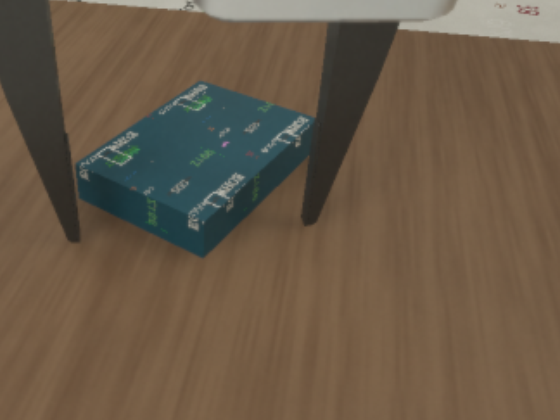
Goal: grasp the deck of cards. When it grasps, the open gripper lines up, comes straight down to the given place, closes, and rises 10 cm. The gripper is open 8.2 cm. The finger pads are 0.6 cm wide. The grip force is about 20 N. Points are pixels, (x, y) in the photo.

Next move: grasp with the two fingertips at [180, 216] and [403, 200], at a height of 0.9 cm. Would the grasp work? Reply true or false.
false
